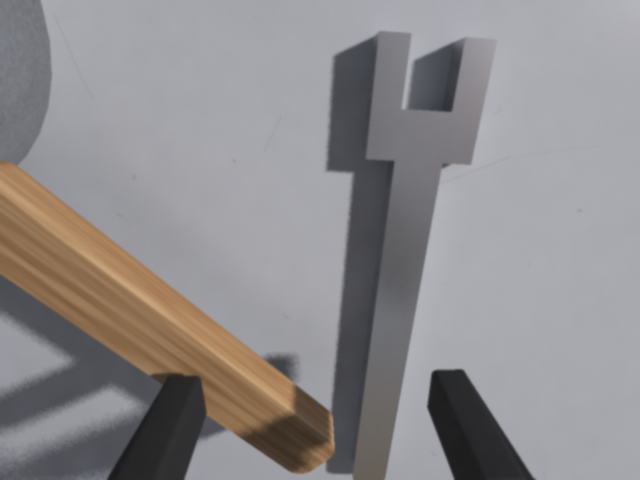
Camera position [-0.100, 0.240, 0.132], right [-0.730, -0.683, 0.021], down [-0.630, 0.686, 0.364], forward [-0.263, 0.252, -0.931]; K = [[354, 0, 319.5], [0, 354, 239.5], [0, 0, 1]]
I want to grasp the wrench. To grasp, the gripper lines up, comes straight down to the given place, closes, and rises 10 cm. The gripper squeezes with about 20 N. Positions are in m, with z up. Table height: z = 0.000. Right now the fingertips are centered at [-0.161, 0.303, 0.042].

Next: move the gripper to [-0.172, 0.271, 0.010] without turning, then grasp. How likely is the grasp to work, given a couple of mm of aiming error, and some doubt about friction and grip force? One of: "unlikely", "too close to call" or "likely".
too close to call
